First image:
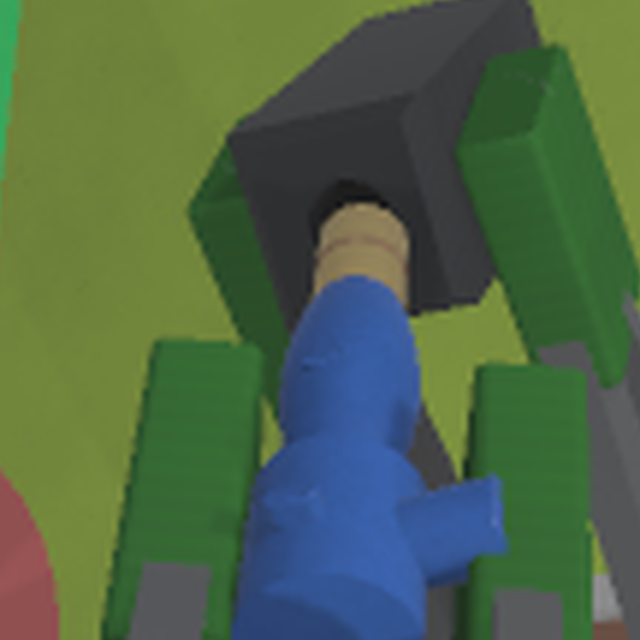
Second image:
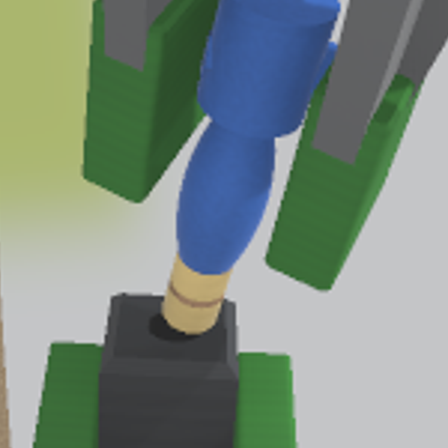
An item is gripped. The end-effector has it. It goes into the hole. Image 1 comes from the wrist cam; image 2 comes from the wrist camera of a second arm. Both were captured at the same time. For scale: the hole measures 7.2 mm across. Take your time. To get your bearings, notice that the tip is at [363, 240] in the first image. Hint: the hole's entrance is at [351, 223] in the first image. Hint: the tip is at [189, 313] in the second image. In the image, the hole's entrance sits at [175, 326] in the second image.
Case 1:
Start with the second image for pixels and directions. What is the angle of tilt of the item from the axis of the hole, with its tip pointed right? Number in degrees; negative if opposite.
-8.9
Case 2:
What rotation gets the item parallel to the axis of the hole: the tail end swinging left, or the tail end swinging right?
Left
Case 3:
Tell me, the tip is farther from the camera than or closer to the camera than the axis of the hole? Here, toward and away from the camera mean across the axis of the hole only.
Closer
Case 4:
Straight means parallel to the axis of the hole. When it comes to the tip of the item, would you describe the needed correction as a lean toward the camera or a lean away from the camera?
Toward
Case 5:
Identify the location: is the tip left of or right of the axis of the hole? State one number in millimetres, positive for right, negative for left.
+2
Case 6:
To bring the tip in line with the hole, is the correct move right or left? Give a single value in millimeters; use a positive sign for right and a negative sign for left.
-2
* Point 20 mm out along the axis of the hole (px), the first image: [271, 314]
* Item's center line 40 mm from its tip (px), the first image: [333, 581]
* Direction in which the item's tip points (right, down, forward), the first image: [0.02, -0.42, 0.91]
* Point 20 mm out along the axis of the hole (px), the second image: [183, 181]
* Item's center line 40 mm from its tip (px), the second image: [268, 43]
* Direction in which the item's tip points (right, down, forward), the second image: [-0.21, 0.77, 0.61]
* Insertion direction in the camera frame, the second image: [-0.06, 0.92, 0.39]
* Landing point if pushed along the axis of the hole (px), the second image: [188, 330]
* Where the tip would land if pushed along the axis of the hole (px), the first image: [372, 230]
